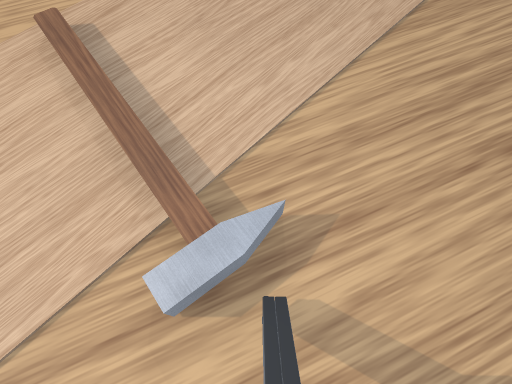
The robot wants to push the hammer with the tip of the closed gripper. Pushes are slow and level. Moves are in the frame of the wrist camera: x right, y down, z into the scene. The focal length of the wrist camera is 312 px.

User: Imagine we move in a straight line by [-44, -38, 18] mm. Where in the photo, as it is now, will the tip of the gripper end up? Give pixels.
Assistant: [197, 232]

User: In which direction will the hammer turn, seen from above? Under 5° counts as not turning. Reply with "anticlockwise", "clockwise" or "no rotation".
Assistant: no rotation

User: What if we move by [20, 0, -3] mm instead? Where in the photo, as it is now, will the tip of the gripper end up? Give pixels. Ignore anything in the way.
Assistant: [312, 311]

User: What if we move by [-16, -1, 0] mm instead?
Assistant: [244, 306]
